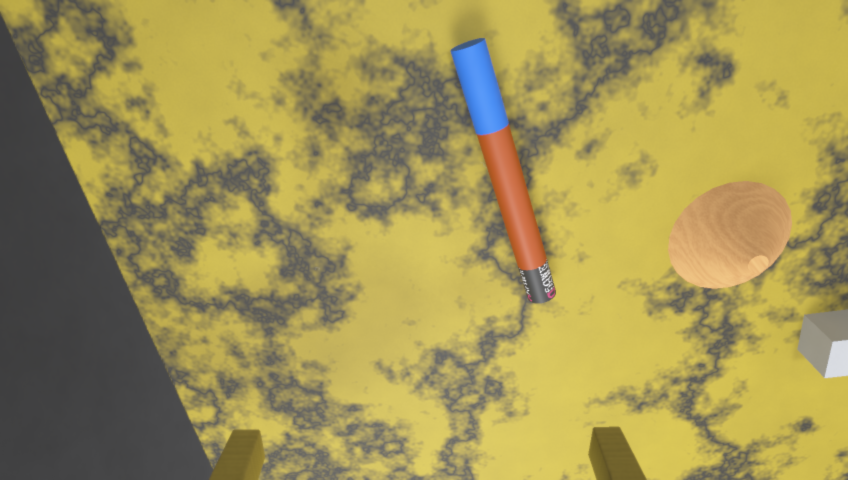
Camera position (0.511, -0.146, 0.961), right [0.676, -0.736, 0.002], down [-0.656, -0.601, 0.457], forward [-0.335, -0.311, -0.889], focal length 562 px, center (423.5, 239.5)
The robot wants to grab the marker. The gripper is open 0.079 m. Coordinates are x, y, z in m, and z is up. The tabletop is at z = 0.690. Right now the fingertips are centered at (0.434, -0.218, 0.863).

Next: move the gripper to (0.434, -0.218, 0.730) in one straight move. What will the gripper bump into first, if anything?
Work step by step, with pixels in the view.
Path of the gripper's tip: (426, 443) to (424, 213)
Height above the table: 0.173 m to 0.040 m
Nothing is in the way.
Answer: Nothing

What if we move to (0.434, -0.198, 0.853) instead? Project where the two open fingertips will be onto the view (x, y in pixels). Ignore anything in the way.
(202, 371) and (524, 369)

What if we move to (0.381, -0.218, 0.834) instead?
(188, 463) and (436, 461)

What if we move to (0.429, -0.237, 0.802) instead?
(343, 341) and (568, 339)

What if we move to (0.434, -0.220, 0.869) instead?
(261, 465) and (600, 463)

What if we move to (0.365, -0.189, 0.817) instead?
(107, 406) and (340, 404)
